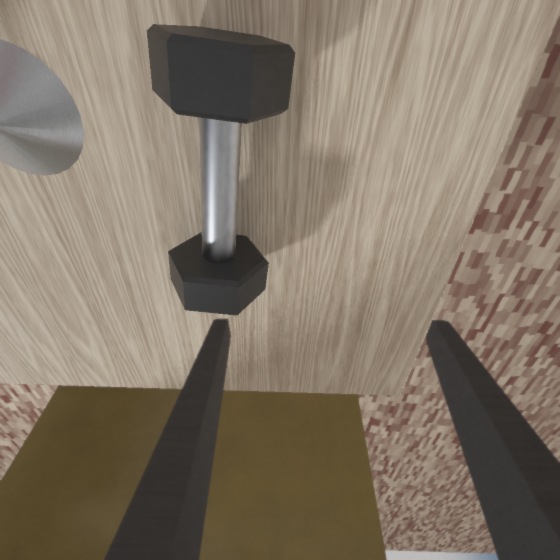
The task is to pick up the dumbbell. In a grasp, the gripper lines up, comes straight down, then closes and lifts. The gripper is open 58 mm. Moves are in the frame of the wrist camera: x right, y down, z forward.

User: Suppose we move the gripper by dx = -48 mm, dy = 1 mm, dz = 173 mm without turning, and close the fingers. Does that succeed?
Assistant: No.
